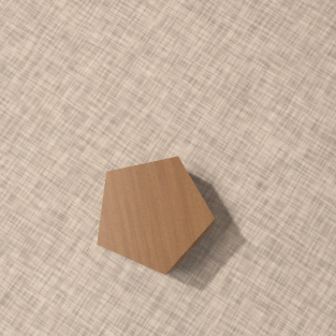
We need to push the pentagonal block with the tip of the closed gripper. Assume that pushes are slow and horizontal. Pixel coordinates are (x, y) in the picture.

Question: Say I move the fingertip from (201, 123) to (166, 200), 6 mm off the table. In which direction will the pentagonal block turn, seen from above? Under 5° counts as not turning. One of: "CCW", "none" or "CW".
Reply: none
